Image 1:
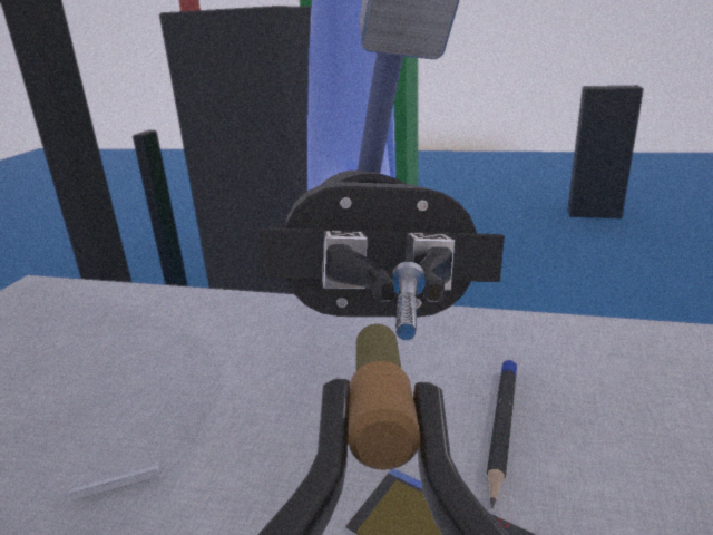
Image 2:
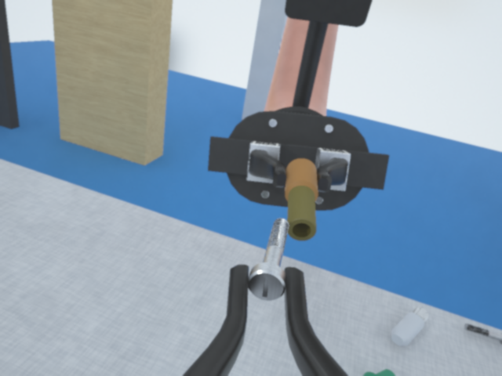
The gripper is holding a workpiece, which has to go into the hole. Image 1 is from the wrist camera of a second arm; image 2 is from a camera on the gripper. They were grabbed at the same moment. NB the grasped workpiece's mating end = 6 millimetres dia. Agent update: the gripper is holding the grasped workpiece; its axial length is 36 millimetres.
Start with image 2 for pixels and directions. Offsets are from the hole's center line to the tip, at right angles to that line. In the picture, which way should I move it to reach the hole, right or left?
right

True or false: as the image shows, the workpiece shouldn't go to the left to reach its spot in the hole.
True

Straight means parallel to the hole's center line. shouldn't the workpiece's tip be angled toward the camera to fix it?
yes

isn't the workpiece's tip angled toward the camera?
no

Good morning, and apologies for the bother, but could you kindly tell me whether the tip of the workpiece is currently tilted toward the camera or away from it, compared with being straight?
Away

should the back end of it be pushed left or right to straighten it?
right

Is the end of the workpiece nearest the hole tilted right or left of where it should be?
right

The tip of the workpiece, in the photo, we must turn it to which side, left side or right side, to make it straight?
left

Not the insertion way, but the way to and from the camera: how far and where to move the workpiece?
3.6 mm farther from the camera

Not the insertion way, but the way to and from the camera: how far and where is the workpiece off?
3.6 mm too close to the camera
